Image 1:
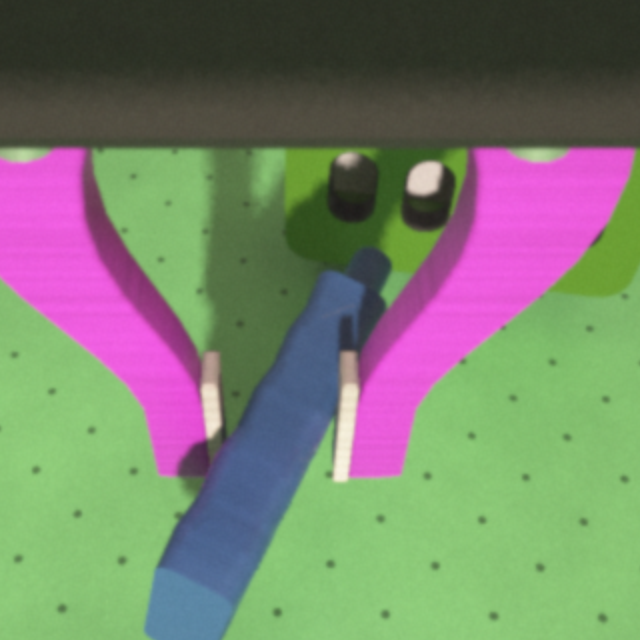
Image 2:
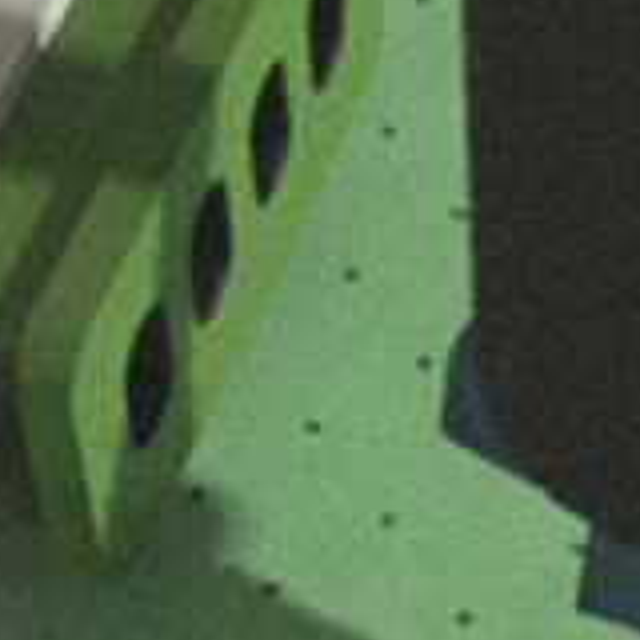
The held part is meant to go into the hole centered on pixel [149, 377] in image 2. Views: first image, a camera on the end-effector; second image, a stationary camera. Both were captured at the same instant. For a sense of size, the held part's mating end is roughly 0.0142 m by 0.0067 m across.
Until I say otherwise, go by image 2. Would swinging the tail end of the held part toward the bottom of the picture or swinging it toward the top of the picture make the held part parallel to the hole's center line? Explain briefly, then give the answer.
Tip at (462, 372)
10 mm back along its center line: (561, 425)
If it were straight, that would be at (573, 404)
The difference has a component of 24.0 px toward the bottom of the picture
At about 11.8 px/mm, that's 24.0 / 11.8 = 2.0 mm
Its tail end leans asin(2.0 / 10) = 12° that way, so its tip points toward the top of the picture
Answer: up

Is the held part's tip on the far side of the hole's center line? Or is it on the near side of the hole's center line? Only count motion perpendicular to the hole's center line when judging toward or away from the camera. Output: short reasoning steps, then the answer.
Image 2: tip at (462, 372), hole at (149, 377)
Image 1: tip at (367, 275), hole at (352, 189)
Let g be the gap along the axis, d the offset away from image 2's camera, and s the offset downward in image 2
s ≈ -7.9 mm
In image 2 it looks 25.4 mm out along the axis: 0.96 g + 0.29 d = 25.4
In image 1 it looks 5.3 mm across the axis (right is positive): 0.59 d - 0.8 s = 5.3
Solving: g = 27.0 mm, d = -1.7 mm
Answer: near side

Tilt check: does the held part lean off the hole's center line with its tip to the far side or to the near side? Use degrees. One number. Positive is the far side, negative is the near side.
7

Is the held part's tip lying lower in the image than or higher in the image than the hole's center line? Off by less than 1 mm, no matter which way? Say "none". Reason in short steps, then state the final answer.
Tip at (462, 372), hole at (149, 377)
Gap along the axis ≈ 27.1 mm
Pushed straight in, it lands at (169, 288)
Its miss has a component of 90.5 px toward the top of the picture
Scale that way ≈ 11.51 px/mm
Offset = 90.5 / 11.51 = 7.9 mm
Answer: higher

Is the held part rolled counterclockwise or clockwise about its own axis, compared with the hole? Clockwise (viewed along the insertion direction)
clockwise

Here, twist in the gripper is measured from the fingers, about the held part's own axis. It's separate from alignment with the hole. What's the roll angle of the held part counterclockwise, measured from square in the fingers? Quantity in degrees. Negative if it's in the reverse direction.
-12
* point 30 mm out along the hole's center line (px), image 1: (328, 306)
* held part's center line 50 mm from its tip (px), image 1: (237, 520)
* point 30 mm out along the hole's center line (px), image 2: (472, 471)
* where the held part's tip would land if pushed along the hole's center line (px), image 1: (386, 169)

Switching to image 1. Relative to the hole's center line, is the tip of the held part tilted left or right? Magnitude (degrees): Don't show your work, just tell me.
right, 14°

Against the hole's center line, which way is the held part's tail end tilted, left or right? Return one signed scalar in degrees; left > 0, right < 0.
14
